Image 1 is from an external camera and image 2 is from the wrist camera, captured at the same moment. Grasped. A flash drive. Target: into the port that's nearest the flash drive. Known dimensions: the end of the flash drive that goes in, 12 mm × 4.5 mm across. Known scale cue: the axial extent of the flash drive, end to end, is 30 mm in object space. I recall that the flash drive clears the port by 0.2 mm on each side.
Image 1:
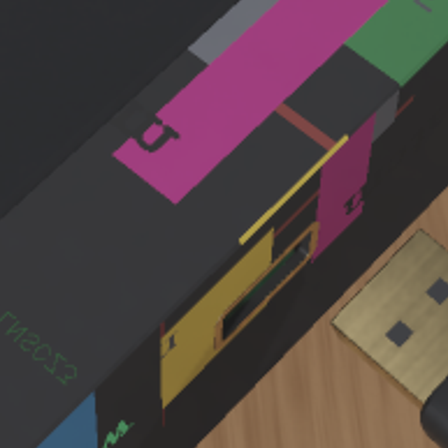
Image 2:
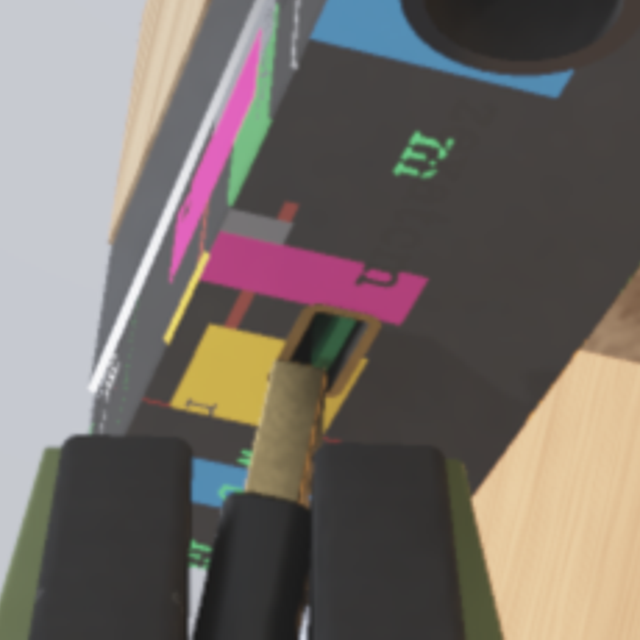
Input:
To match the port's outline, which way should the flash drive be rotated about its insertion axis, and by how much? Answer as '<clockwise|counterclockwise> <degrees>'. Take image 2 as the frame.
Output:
clockwise 15
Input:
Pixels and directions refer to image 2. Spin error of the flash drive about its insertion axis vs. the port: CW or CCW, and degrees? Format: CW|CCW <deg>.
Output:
CCW 15
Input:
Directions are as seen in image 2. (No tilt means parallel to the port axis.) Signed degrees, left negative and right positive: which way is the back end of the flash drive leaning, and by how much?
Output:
-7°
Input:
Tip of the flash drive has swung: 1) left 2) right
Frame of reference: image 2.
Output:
2
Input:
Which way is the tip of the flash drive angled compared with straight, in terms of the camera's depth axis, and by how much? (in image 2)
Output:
Toward the camera, 4°
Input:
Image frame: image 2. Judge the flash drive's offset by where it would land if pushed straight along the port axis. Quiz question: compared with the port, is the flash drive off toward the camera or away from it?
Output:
Toward it
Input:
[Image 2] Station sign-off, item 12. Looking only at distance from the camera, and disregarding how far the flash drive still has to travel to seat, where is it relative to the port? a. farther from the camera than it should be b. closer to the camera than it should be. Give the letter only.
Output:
b
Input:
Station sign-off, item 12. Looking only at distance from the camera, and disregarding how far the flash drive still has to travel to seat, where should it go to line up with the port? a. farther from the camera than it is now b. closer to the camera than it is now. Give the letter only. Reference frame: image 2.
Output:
a
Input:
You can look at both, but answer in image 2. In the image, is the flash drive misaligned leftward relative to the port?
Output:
Yes
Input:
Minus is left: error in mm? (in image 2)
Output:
-2 mm
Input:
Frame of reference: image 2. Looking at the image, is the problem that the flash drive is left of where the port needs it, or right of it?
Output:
It's left of it.
